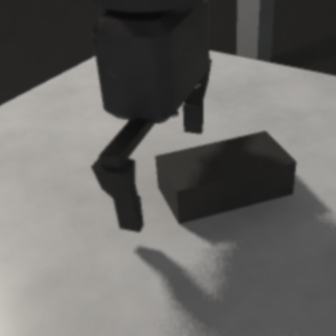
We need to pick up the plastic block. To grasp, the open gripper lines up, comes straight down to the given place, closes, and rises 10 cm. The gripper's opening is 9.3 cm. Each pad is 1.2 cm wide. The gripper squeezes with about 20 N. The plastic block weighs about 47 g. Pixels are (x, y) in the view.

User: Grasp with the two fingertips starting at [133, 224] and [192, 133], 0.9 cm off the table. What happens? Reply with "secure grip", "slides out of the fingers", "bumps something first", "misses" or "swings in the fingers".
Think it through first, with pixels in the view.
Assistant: Way in: clear.
The fingers overlap it by 1.2 cm from their tips.
They meet a corner or a slope.
That's too steep for friction to hold.
Answer: slides out of the fingers
